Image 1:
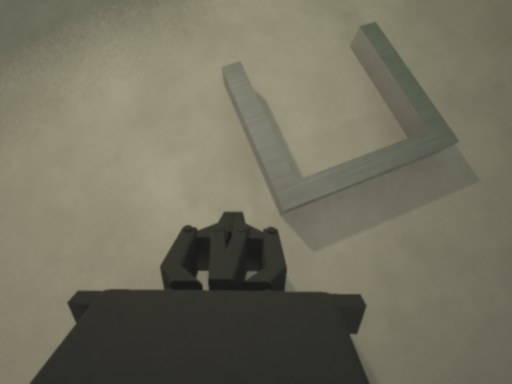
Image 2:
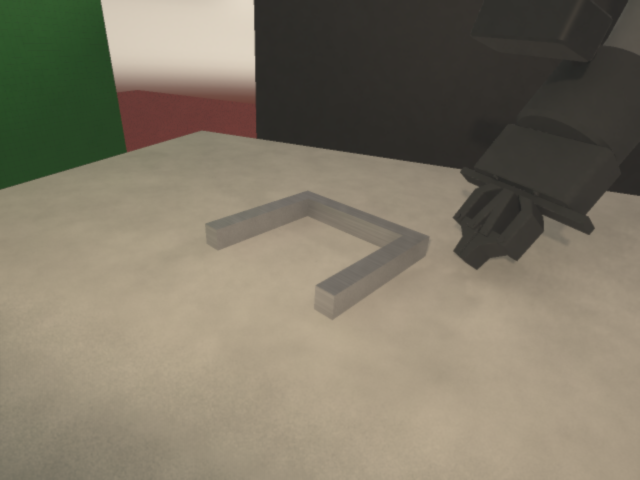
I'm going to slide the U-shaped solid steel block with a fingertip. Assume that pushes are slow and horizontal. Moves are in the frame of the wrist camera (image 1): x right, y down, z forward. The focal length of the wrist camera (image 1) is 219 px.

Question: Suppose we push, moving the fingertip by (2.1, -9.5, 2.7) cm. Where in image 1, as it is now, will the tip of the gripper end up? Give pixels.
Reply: (265, 93)

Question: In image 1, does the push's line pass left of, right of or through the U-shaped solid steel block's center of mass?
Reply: Left of it

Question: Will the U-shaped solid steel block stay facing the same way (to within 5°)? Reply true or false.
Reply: false
